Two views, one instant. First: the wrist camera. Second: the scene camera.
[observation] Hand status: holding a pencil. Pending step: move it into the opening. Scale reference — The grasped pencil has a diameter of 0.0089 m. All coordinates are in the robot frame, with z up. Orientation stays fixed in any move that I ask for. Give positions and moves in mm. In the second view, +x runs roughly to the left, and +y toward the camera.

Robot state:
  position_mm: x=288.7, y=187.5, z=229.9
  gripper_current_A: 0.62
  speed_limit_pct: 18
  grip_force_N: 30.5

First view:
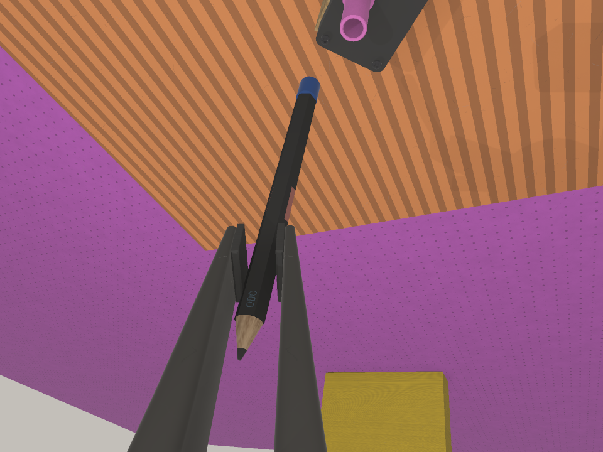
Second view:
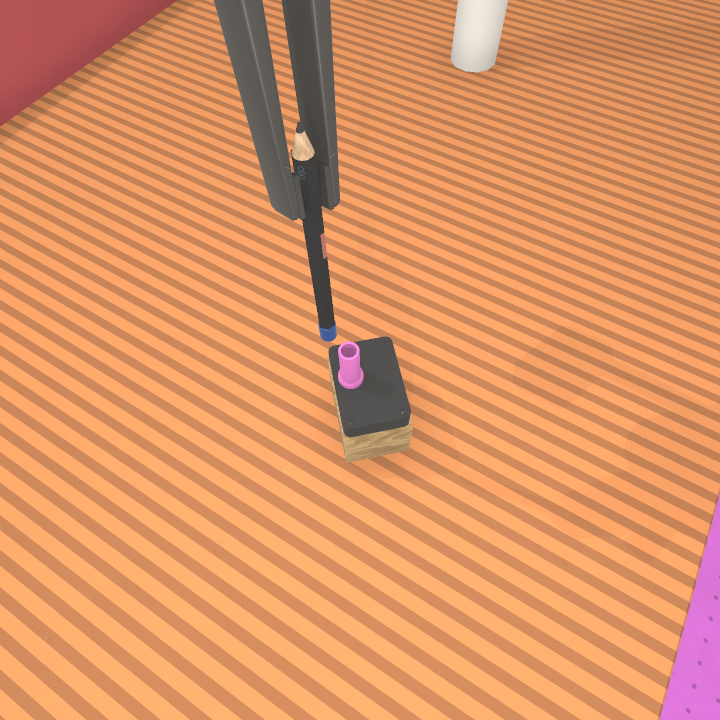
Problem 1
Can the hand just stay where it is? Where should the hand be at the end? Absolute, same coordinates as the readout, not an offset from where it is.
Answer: x=288.7, y=187.5, z=229.9
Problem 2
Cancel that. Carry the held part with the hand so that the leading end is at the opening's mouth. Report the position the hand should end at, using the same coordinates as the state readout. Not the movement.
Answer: x=280.4, y=173.6, z=190.7
